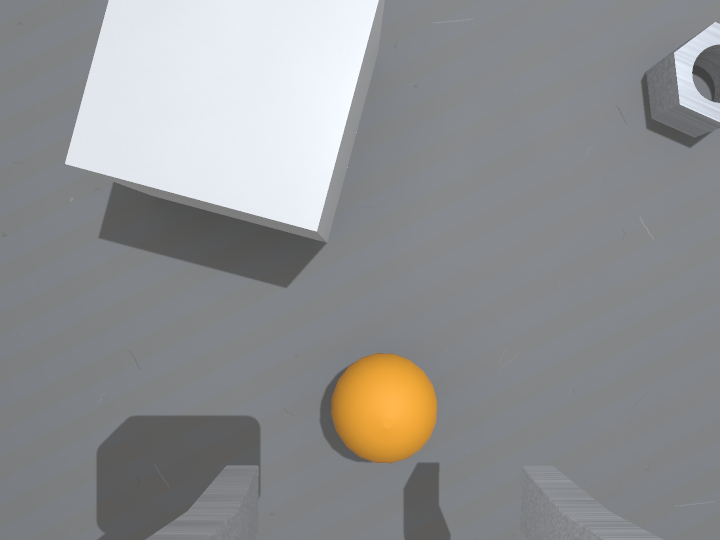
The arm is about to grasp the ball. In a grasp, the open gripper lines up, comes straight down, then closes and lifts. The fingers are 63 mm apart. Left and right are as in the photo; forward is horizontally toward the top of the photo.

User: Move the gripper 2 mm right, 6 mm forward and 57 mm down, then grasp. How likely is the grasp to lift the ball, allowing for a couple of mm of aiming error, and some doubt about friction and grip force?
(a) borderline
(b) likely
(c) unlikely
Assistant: b
